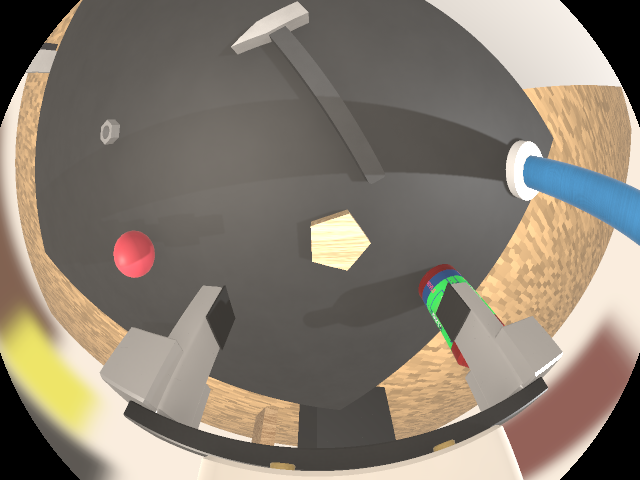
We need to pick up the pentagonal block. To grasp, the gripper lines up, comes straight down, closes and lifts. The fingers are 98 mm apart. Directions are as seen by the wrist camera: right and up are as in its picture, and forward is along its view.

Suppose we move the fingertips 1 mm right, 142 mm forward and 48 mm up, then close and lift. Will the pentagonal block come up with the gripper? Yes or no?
Yes
